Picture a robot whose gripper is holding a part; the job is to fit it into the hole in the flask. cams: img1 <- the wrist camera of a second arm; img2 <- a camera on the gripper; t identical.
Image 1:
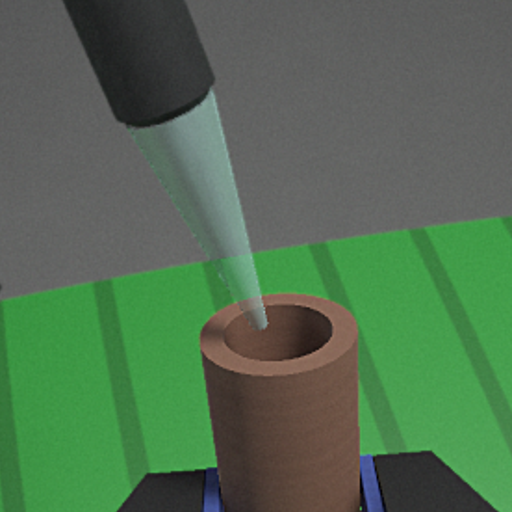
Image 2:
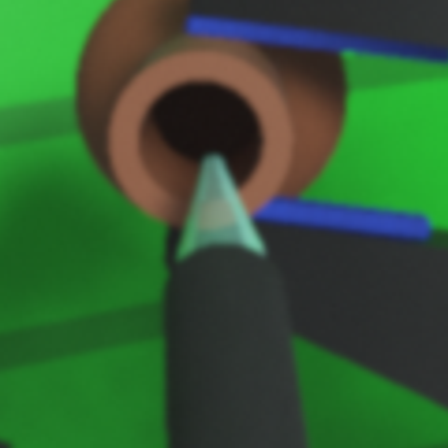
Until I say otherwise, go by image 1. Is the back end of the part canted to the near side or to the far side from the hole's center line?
Near side
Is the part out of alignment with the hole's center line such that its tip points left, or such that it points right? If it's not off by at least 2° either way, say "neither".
Right
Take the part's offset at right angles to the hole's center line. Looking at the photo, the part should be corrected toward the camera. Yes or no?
No
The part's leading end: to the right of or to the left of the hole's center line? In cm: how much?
0.17 cm left
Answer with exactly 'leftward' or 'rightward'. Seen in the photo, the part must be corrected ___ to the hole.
rightward
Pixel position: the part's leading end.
(259, 325)
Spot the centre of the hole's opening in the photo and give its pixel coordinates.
(278, 331)
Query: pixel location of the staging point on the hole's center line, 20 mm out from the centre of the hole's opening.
(262, 140)
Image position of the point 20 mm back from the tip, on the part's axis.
(186, 148)
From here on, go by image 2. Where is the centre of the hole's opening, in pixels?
(200, 141)
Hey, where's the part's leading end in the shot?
(212, 164)
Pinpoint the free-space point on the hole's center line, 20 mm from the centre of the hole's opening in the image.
(193, 176)
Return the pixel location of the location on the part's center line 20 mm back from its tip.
(221, 266)
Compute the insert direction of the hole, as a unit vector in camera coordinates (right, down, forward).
[0.02, -0.33, 0.94]
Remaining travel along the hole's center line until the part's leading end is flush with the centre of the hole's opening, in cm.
0.16 cm
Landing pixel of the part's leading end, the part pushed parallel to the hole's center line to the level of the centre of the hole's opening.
(212, 161)
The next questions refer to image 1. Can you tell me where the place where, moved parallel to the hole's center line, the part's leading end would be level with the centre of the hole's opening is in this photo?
(261, 339)
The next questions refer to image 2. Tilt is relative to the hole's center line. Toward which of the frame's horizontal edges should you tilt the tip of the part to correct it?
Toward the bottom edge
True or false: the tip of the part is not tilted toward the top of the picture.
False
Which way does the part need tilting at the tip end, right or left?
Right
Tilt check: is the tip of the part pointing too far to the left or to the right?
left
